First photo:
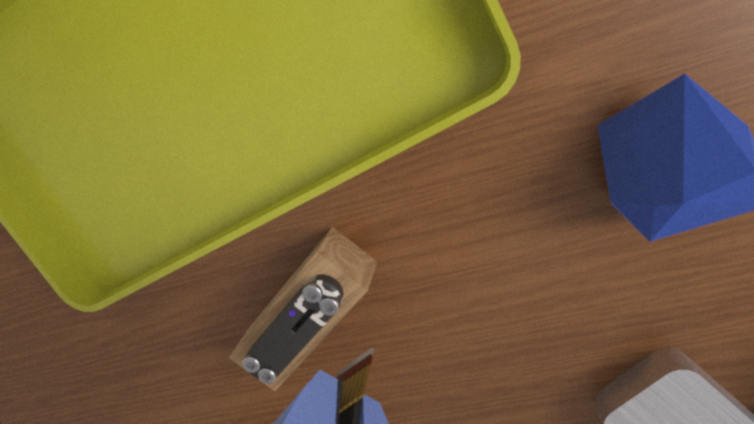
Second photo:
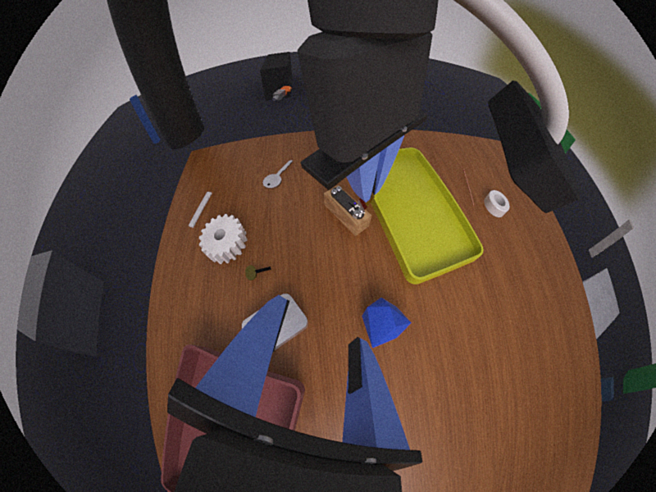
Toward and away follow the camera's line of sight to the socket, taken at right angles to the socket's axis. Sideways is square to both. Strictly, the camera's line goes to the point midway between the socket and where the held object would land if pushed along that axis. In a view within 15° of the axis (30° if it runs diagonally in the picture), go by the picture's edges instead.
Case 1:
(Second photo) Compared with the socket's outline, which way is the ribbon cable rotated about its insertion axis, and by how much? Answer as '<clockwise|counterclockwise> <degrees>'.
clockwise 14

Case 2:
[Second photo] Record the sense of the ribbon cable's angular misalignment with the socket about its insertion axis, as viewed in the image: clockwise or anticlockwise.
clockwise

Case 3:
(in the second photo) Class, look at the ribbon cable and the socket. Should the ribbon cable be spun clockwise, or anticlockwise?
anticlockwise

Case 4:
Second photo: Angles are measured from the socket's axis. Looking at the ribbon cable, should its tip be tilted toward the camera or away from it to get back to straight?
toward

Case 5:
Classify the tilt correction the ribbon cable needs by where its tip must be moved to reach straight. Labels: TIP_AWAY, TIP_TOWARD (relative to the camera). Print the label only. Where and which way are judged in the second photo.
TIP_TOWARD

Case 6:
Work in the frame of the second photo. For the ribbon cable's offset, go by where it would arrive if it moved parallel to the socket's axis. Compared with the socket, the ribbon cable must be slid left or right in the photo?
Left

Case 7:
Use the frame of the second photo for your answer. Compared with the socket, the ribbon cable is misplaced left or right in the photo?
Right

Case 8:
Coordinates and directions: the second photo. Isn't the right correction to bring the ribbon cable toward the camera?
No

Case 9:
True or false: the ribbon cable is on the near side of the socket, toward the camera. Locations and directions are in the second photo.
True

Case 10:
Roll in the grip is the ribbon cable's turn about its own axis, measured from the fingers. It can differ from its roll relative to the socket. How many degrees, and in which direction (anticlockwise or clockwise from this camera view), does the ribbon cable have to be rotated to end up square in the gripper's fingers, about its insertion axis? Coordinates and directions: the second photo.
19°, anticlockwise

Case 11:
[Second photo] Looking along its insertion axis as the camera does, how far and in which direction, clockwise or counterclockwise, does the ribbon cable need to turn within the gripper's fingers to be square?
It needs to turn 19° counterclockwise in the fingers.

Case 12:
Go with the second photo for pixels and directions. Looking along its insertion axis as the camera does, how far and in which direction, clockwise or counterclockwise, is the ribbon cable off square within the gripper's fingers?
It's 19° clockwise off square in the fingers.

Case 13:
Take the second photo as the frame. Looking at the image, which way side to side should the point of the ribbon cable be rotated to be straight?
Right

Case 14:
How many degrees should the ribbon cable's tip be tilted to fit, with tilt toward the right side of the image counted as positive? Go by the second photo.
14°
